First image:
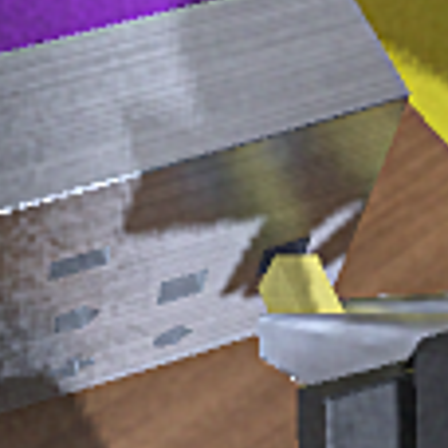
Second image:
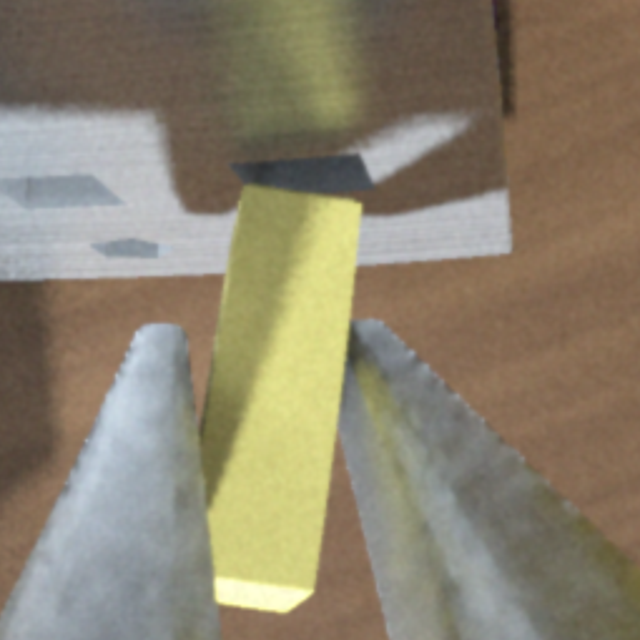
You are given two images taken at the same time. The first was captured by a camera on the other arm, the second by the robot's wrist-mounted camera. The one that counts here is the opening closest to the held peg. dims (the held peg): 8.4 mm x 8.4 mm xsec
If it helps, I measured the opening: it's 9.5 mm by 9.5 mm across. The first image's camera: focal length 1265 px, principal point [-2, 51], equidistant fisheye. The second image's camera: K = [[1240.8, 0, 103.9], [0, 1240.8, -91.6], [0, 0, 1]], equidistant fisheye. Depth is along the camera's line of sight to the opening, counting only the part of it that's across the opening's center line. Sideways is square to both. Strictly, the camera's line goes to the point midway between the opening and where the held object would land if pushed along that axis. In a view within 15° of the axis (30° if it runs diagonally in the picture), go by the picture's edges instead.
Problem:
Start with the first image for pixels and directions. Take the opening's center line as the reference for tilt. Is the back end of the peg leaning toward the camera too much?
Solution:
Yes
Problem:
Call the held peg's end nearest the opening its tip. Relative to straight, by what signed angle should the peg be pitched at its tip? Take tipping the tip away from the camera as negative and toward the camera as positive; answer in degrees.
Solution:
+13°
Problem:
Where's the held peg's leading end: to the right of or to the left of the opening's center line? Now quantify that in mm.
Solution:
0.7 mm left
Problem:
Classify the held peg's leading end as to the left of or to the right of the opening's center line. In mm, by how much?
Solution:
0.7 mm left
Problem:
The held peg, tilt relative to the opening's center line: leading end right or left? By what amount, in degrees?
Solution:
0°
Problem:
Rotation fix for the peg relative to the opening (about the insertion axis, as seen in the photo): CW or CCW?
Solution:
CCW
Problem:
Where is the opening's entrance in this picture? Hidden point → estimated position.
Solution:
[283, 255]
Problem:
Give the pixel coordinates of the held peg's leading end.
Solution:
[286, 269]
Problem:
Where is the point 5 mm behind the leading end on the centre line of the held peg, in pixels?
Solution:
[296, 291]
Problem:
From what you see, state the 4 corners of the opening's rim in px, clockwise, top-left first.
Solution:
[263, 250], [312, 234], [302, 261], [255, 276]
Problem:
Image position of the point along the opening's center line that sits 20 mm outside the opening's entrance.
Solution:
[329, 352]
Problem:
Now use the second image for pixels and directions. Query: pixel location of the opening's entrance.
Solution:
[304, 177]
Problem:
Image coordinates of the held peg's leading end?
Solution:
[295, 213]
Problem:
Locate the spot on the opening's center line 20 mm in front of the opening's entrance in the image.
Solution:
[306, 448]
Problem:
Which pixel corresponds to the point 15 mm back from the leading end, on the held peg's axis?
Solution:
[267, 408]
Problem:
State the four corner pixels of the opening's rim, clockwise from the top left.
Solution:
[227, 163], [359, 153], [376, 189], [255, 198]
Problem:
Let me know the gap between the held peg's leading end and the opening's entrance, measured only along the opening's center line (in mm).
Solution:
2.7
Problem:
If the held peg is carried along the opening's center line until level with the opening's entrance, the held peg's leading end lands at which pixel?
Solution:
[294, 178]
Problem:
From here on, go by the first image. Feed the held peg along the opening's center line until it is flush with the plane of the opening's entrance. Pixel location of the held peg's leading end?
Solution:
[280, 256]
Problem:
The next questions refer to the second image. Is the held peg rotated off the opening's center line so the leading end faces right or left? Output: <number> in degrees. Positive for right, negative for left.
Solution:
7
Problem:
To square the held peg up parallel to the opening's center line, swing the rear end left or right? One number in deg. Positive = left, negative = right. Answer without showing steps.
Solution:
-7
